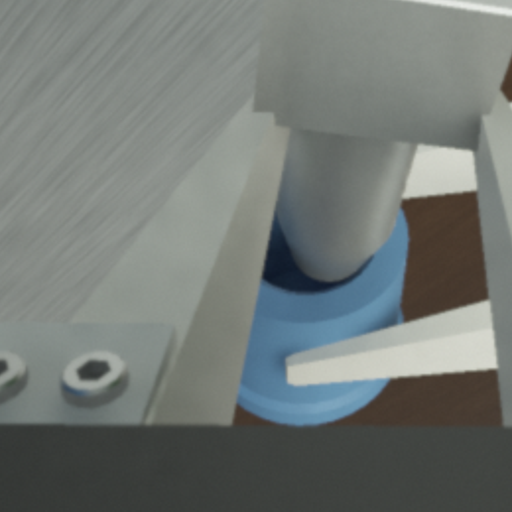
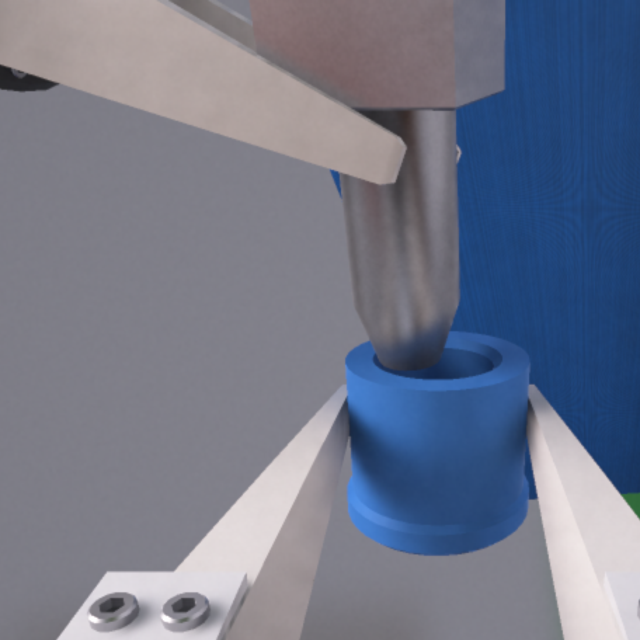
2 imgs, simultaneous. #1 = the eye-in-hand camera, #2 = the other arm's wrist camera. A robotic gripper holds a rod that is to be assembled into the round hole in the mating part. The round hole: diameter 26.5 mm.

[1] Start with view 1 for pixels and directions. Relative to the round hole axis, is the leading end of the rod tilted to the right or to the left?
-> Left
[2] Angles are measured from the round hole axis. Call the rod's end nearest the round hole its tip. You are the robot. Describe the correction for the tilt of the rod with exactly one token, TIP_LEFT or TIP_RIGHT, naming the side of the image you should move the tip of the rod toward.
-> TIP_RIGHT
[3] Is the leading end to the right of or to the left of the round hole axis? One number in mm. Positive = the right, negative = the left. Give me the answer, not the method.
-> 4.4
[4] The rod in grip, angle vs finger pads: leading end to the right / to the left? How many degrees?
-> Left, 9.9°
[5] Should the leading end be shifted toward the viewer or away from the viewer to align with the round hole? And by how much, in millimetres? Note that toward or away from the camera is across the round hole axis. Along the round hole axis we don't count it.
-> Away, 5.4 mm
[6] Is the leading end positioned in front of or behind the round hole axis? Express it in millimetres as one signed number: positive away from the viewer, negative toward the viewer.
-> -5.4
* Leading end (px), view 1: (327, 252)
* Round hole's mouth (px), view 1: (306, 233)
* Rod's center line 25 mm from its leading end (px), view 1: (344, 174)
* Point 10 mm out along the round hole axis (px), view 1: (306, 203)
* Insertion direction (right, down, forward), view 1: [-0.08, 0.71, 0.70]
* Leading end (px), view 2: (410, 357)
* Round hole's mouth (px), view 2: (437, 357)
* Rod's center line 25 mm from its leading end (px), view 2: (403, 250)
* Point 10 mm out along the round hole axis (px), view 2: (437, 315)
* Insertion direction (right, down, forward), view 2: [0.00, 0.92, 0.40]
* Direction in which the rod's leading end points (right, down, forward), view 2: [0.03, 0.87, 0.49]
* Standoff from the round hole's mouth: 0.9 mm
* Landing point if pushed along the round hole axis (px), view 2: (410, 361)
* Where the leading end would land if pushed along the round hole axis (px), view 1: (327, 254)
